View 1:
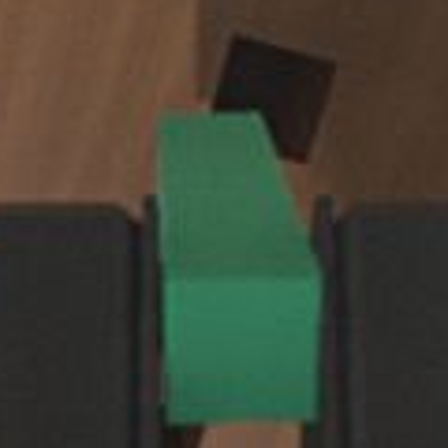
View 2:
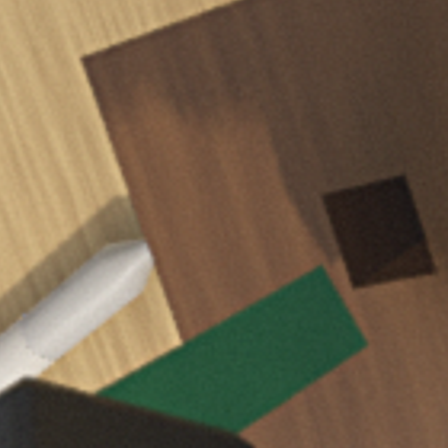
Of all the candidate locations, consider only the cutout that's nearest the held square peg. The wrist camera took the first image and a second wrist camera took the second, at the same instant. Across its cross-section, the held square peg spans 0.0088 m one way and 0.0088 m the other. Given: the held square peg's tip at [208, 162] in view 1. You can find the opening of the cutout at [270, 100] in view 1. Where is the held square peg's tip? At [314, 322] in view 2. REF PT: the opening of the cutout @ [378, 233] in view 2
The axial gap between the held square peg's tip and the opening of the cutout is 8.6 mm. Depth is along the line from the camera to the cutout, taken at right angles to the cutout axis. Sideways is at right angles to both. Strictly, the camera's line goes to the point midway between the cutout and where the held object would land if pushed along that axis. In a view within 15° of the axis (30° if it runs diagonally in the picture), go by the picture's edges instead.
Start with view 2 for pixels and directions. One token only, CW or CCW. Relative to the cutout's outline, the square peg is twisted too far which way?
CCW

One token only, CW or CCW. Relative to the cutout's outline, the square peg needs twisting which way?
CW

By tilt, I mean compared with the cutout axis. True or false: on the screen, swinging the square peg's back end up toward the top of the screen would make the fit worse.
True

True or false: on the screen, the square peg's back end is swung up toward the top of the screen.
True

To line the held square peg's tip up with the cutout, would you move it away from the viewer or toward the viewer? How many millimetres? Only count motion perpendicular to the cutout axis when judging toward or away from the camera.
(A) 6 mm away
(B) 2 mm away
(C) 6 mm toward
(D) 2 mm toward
C

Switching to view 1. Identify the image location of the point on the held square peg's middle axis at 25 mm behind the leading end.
[220, 226]

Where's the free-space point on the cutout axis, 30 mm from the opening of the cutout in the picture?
[289, 176]

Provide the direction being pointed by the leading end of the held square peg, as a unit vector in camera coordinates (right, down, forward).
[-0.02, -0.06, 1.00]

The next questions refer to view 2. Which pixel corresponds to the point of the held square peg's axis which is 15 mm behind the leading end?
[227, 376]

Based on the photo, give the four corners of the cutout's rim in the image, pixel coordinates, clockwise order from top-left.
[320, 194], [405, 173], [437, 273], [352, 289]

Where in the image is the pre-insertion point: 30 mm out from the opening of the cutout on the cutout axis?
[207, 346]

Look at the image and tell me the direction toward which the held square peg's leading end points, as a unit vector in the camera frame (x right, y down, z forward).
[0.67, -0.25, 0.70]

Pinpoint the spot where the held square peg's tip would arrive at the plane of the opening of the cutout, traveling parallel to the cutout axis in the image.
[358, 291]

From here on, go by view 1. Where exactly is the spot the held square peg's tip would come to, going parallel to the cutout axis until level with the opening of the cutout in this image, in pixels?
[207, 141]
